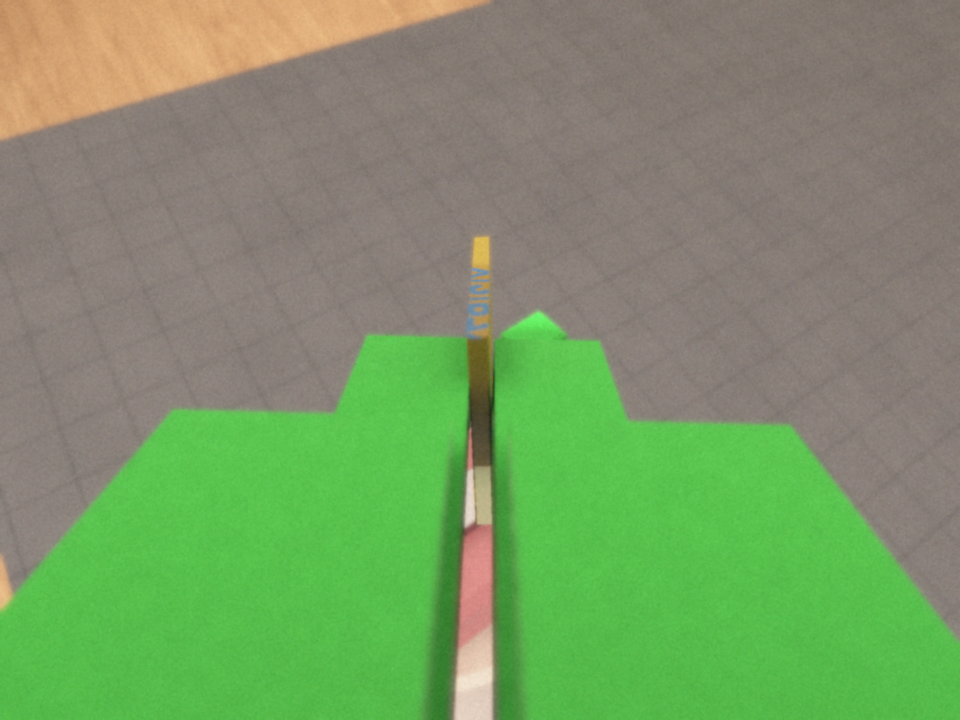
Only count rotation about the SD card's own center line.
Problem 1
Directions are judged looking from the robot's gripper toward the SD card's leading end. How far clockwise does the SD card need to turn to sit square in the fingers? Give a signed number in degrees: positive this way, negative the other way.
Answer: 3.0
